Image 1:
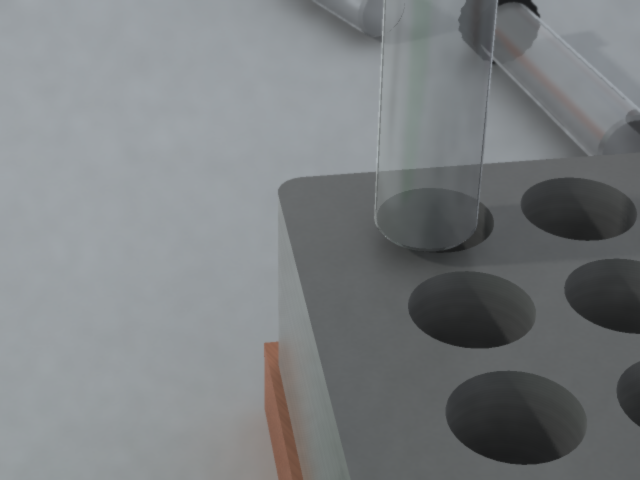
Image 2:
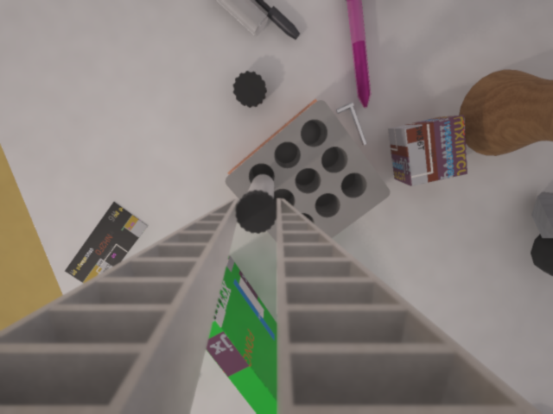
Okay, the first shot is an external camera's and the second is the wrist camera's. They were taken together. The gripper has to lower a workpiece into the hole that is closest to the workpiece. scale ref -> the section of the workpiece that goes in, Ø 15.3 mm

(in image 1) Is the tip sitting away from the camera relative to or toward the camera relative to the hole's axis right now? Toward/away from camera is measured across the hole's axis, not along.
Toward
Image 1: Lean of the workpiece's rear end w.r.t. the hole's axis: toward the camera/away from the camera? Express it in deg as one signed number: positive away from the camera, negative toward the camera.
0
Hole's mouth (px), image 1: (435,219)
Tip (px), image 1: (425,225)
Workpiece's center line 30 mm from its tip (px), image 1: (437,43)
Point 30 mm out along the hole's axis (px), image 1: (448,42)
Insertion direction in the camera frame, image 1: [-0.01, 0.82, 0.56]
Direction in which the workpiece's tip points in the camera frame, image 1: [-0.01, 0.82, 0.56]
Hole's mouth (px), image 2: (261,176)
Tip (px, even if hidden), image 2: (263,185)
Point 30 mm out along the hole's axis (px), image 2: (259,184)
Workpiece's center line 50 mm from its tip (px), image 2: (258,203)
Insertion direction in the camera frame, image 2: [0.00, -0.26, 0.97]
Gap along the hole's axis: 2.6 mm
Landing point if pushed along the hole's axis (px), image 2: (263,184)
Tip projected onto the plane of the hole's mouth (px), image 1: (424,239)
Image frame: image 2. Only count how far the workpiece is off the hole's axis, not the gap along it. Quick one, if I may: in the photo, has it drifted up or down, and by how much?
Down, 5.8 mm
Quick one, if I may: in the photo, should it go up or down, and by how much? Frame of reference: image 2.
Up, 5.8 mm
